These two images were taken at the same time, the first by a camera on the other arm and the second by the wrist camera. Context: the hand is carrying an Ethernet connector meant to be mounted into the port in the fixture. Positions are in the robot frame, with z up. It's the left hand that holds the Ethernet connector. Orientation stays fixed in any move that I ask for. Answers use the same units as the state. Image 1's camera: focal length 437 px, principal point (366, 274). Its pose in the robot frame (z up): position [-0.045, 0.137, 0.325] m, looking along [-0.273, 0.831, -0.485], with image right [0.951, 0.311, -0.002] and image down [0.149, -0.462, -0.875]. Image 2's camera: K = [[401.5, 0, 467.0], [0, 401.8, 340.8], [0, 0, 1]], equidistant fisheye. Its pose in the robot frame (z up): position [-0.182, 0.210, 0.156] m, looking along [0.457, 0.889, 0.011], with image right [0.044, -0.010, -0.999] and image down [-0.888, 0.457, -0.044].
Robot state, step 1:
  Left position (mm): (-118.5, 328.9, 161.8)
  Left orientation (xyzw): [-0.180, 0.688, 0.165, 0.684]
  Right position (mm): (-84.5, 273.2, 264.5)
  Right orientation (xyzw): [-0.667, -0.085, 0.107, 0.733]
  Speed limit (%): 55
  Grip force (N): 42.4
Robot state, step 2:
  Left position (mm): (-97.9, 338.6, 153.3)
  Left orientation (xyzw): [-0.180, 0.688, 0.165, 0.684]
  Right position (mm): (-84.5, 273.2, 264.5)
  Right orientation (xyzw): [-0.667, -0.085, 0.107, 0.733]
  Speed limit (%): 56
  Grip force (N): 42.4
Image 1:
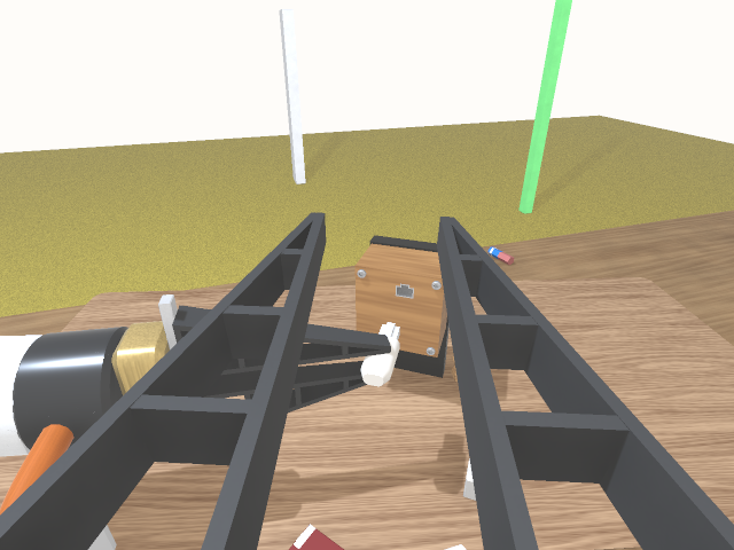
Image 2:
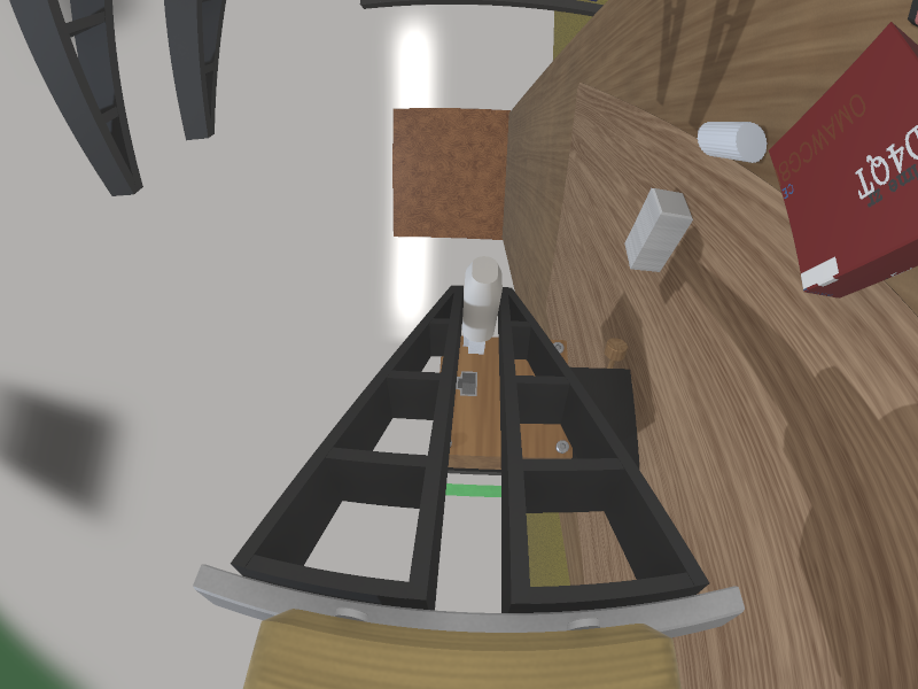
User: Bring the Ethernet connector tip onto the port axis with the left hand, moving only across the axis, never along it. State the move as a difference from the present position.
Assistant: (-2.0, 0.0, 2.5)
